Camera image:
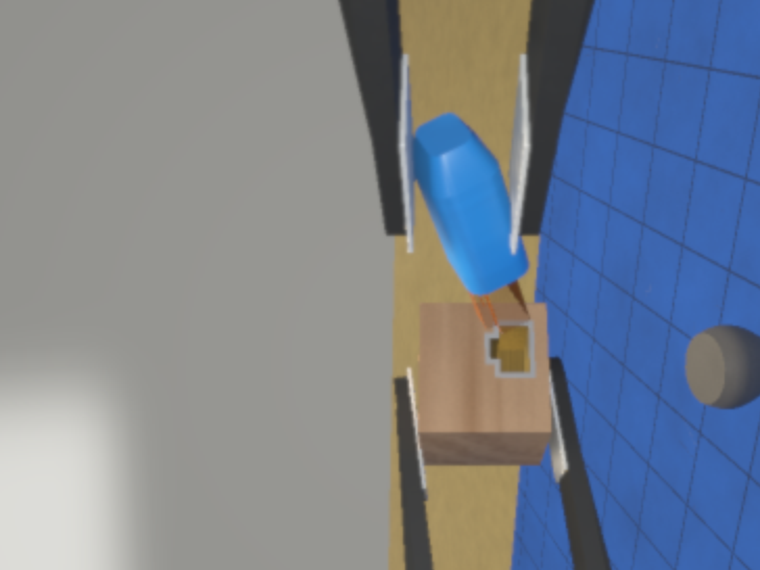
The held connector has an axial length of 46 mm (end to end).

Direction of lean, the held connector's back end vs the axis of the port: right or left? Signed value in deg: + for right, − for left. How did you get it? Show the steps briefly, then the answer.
Tip at (505, 311)
30 mm back along its center line: (467, 203)
If it were straight, that would be at (515, 238)
The difference has a component of 53.8 px left
At about 5.51 px/mm, that's 53.8 / 5.51 = 9.8 mm
Its back end leans asin(9.8 / 30) = 19° that way, so its tip points right
Answer: -19

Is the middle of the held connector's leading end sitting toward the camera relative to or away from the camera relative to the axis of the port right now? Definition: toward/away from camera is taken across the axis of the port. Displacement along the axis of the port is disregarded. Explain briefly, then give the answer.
Tip at (505, 311), port at (514, 348)
Gap along the axis ≈ 23.4 mm
Pushed straight in, it lands at (499, 354)
Its miss has a component of 7.6 px toward the camera
Scale that way ≈ 3.9 px/mm
Offset = 7.6 / 3.9 = 1.9 mm
Answer: Toward

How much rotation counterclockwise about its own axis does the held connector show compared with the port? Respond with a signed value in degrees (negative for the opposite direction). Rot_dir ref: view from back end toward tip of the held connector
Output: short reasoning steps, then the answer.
Across its tip, its midline runs from (486, 320) to (524, 301)
Matched to the port, that would run from (485, 314) to (526, 307)
So it's rolled about 25° counterclockwise
Answer: 25

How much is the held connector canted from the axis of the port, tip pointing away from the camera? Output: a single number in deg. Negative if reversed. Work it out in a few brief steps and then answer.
Tip at (505, 311)
30 mm back along its center line: (467, 203)
If it were straight, that would be at (515, 238)
The difference has a component of 35.1 px away from the camera
At about 4.77 px/mm, that's 35.1 / 4.77 = 7.4 mm
Its back end leans asin(7.4 / 30) = 14° that way, so its tip points toward the camera
Answer: -14
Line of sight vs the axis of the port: 23°
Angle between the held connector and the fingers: 23°
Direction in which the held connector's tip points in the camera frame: [0.29, 0.62, 0.73]
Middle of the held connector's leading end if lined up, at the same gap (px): (521, 305)
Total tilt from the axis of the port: 24°
